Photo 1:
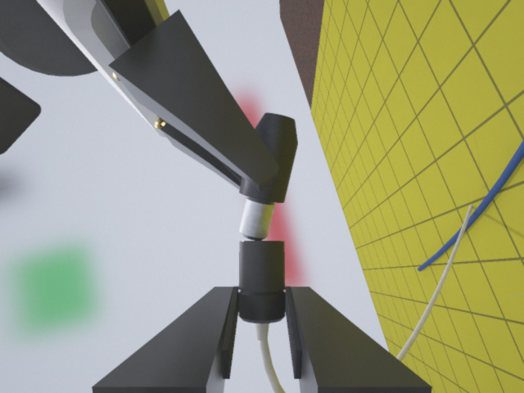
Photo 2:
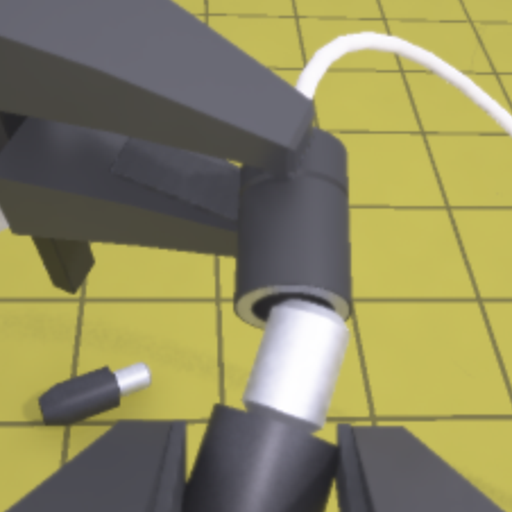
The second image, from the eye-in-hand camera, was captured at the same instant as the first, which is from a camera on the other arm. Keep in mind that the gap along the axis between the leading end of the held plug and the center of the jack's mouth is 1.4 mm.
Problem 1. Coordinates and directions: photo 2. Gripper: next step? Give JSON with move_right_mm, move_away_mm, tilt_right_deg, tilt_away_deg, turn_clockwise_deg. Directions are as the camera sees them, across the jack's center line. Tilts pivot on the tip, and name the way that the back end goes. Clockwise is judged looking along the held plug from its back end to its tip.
{"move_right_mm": -2.6, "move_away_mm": 3.0, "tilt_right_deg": 17, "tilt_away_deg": -12, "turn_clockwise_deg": 0}
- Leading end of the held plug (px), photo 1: [252, 237]
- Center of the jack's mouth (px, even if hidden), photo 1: [262, 241]
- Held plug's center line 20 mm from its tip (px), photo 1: [265, 179]
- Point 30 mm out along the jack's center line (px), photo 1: [262, 153]
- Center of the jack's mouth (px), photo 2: [292, 309]
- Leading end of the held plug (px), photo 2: [314, 310]
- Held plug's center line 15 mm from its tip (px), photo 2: [275, 435]
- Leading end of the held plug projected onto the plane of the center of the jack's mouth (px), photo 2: [314, 299]
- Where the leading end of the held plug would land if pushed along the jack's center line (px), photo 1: [252, 241]

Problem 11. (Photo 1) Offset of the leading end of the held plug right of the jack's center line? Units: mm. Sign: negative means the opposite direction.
-3.1

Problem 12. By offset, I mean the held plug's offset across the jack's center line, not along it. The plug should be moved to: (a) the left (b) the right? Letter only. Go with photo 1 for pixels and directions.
b

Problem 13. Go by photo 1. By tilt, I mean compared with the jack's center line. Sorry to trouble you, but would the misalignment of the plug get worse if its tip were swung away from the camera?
Yes

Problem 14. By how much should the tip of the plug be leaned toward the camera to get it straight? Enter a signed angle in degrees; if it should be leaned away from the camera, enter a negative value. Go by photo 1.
17°
